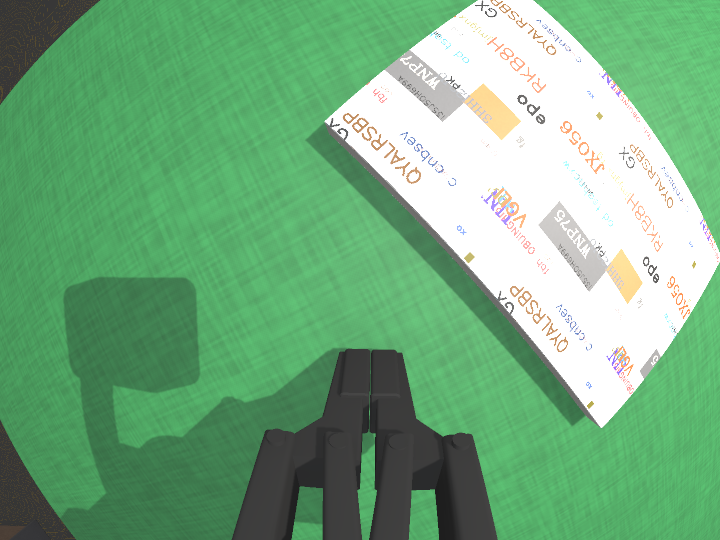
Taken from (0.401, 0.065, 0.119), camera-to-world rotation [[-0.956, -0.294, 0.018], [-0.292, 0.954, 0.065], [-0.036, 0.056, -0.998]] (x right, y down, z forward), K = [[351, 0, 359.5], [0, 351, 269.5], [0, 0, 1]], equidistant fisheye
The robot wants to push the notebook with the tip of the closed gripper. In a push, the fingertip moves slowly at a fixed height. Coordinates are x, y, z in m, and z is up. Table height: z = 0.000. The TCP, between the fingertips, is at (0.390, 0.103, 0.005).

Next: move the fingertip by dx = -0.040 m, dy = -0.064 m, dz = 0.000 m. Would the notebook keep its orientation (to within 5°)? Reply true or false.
true

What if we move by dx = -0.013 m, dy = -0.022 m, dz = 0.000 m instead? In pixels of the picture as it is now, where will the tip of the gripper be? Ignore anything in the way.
(428, 320)
